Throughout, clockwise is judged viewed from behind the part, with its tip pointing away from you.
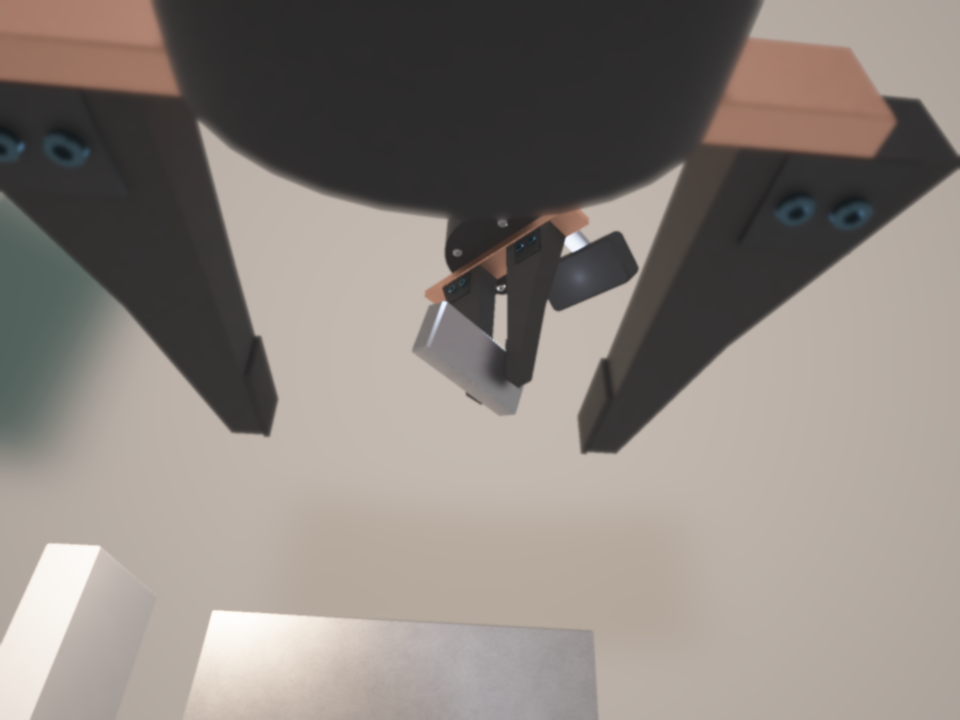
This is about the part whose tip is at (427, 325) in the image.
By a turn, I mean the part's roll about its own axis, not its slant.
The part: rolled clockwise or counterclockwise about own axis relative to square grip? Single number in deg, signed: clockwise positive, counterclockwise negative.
-17.4
